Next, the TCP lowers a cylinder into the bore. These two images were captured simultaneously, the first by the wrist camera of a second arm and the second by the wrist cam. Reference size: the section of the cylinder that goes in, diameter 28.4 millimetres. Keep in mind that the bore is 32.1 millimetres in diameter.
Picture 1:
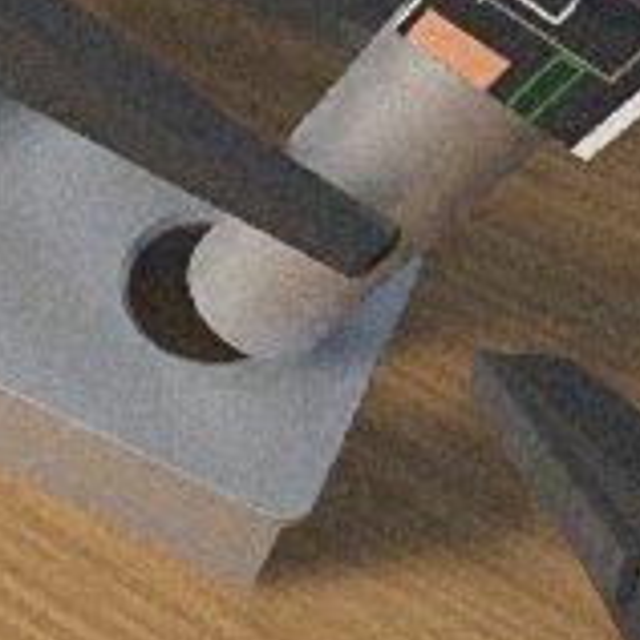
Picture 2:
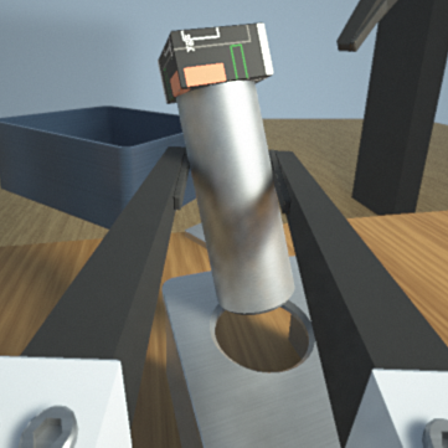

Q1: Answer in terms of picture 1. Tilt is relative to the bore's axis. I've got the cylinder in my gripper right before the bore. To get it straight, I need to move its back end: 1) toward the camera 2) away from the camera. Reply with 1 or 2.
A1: 1
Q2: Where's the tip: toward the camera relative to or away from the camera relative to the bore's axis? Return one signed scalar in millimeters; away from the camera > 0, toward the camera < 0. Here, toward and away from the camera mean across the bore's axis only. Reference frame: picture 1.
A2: -3.2
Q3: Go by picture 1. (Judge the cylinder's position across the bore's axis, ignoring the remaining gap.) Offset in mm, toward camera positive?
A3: 3.2 mm
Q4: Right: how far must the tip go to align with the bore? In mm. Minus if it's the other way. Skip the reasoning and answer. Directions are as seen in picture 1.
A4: -8.1
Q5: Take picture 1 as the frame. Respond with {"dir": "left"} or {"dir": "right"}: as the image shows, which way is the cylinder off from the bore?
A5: {"dir": "right"}
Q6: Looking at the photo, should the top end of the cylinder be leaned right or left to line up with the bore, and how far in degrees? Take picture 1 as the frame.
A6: Left, 17.5°
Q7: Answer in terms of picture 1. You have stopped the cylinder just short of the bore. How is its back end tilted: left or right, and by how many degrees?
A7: Right, 17.5°
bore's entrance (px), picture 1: [211, 285]
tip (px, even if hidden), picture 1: [252, 297]
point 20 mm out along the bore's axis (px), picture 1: [227, 226]
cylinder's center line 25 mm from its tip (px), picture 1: [323, 226]
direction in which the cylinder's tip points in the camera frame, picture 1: [-0.34, 0.46, 0.82]
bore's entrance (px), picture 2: [261, 325]
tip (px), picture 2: [256, 296]
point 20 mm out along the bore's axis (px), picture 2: [265, 275]
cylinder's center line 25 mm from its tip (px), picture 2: [243, 229]
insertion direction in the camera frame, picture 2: [-0.04, 0.97, 0.26]
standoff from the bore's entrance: 4.9 mm
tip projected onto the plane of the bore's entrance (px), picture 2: [255, 307]
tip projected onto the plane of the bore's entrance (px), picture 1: [248, 310]
